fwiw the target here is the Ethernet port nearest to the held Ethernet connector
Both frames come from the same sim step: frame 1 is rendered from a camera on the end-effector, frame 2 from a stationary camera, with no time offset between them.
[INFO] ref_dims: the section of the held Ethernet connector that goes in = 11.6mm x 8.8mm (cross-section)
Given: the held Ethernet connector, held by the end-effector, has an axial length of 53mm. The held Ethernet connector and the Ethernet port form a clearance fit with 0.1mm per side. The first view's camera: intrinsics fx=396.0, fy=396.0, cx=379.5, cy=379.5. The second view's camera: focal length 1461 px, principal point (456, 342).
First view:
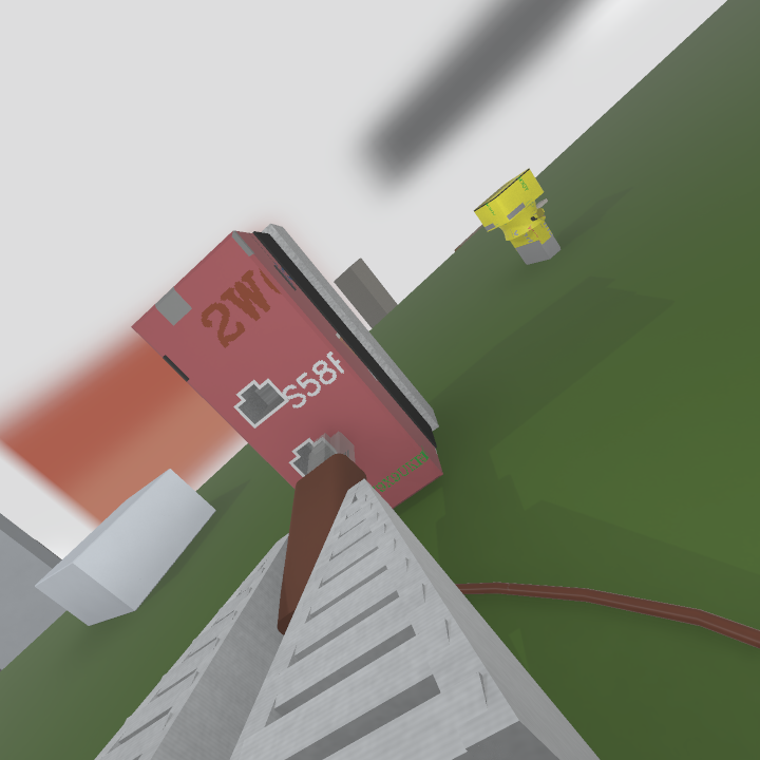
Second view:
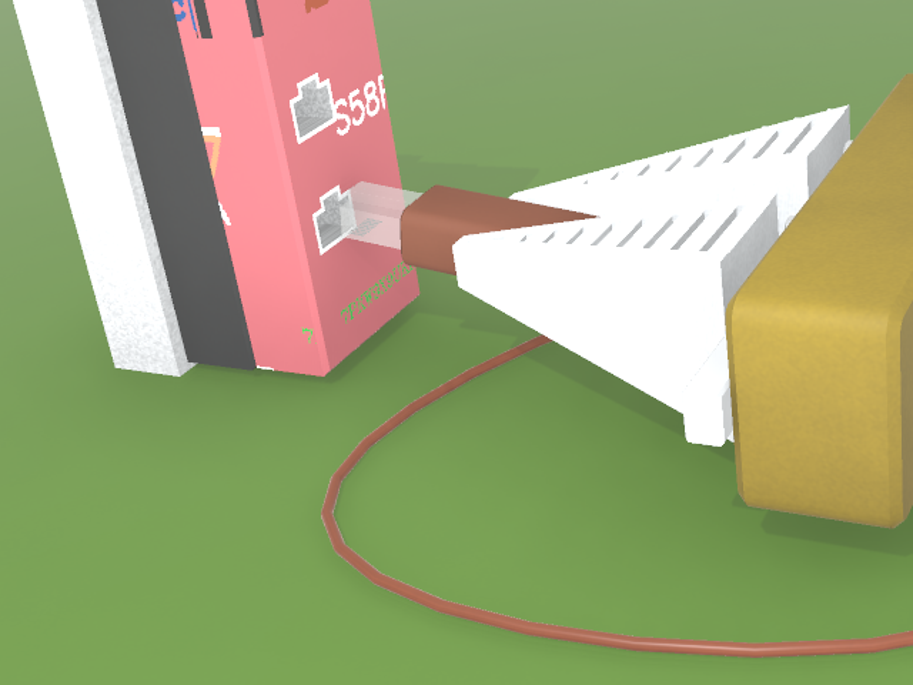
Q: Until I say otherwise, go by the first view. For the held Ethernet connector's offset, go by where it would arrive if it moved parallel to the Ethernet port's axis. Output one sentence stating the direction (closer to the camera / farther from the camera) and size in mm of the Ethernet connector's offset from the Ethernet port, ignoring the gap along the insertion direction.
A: The Ethernet connector is 5.1 mm closer to the camera.
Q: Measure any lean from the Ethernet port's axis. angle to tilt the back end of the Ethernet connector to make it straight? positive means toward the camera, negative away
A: +4°
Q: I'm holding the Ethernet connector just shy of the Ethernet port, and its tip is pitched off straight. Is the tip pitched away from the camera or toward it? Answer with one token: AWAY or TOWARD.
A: TOWARD
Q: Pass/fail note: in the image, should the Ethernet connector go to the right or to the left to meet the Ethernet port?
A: To the left
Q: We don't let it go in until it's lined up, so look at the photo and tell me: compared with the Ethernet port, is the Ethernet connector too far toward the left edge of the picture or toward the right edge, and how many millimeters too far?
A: Toward the right edge, 3.8 mm
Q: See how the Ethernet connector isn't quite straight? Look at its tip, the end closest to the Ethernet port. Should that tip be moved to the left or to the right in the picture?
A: Right
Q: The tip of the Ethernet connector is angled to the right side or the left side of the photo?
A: It is angled to the left side.
